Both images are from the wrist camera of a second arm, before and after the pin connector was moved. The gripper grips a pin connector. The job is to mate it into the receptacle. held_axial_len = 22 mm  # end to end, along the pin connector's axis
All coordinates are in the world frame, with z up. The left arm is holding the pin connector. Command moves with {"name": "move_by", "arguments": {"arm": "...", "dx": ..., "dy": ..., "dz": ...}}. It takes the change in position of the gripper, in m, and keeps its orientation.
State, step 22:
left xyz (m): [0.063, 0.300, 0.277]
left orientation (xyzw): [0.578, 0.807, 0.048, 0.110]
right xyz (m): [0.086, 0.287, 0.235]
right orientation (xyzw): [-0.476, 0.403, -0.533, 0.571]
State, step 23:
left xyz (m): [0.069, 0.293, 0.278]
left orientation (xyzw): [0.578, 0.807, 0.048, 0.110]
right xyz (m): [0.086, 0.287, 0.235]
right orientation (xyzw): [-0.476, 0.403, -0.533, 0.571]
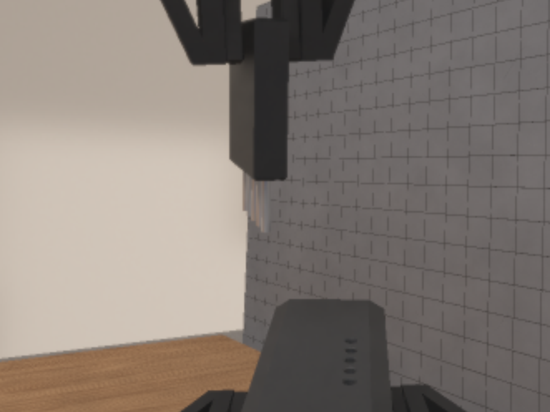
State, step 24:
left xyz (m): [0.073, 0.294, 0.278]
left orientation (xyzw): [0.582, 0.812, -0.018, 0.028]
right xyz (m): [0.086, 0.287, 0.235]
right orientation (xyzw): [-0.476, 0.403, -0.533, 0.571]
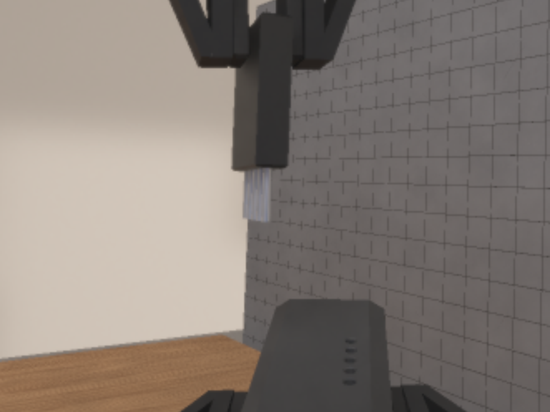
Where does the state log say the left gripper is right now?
[0.073, 0.294, 0.278]
